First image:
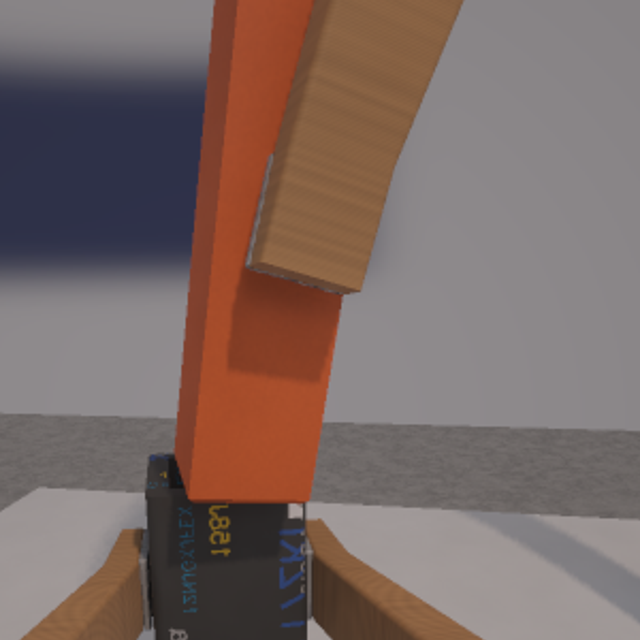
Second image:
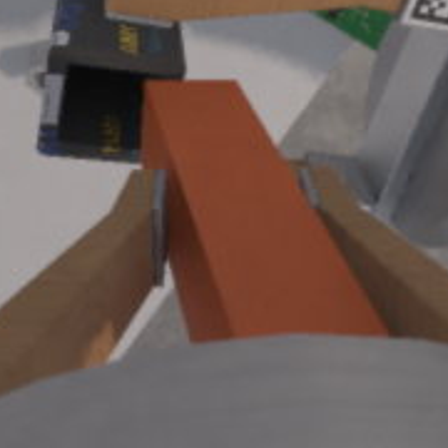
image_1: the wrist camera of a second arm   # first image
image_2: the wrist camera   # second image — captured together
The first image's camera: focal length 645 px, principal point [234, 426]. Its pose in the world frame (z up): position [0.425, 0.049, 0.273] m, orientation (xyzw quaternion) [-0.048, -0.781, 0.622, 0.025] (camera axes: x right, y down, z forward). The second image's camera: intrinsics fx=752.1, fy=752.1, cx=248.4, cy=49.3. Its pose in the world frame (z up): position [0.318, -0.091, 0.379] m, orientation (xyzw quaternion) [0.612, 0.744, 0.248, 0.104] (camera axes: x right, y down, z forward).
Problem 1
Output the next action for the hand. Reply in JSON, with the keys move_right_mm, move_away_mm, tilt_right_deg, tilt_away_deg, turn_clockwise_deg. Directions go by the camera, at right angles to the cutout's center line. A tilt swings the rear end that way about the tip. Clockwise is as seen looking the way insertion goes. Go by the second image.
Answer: {"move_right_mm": -17.1, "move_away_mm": -2.1, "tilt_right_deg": -7, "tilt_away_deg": 6, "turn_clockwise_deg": 6}
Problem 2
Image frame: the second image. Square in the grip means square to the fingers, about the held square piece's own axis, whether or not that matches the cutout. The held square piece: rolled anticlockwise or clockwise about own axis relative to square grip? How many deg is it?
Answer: 5.5° clockwise
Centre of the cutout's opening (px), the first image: [220, 469]
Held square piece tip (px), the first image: [236, 481]
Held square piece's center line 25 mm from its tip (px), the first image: [253, 344]
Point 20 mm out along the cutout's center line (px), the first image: [217, 373]
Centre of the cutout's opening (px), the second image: [110, 108]
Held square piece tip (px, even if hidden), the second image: [186, 118]
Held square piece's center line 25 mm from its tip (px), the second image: [212, 178]
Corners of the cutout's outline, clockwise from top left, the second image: [67, 62], [166, 74], [149, 151], [56, 142]
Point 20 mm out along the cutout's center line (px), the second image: [109, 164]
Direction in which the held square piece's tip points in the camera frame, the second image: [-0.27, -0.40, 0.88]
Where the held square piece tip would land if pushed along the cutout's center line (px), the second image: [185, 111]
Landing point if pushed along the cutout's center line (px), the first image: [237, 495]
